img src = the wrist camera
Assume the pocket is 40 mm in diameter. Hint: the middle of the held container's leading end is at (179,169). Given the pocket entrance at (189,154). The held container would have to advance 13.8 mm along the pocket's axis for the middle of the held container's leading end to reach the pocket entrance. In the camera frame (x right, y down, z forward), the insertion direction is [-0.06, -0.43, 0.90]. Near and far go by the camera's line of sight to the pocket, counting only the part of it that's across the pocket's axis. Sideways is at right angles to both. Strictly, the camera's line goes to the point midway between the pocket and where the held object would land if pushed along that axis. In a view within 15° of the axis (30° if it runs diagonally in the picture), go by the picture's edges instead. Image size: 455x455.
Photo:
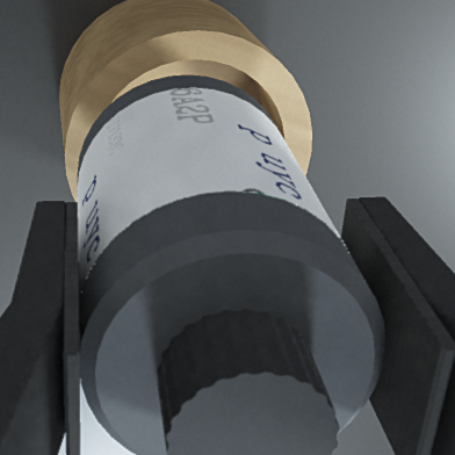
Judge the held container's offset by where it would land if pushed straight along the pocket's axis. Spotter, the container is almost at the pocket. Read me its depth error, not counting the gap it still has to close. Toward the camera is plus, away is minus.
+4 mm

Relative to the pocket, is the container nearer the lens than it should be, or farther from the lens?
Nearer

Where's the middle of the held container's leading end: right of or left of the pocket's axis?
Left

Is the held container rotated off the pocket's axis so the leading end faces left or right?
Right

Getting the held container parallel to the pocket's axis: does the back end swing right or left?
Right
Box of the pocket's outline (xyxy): [92, 59, 284, 239]
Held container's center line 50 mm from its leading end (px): (220,322)
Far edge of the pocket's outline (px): (222,231)
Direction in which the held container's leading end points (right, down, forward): [-0.01, -0.46, 0.89]
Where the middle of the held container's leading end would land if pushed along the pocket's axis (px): (168,143)
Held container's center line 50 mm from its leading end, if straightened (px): (238,311)
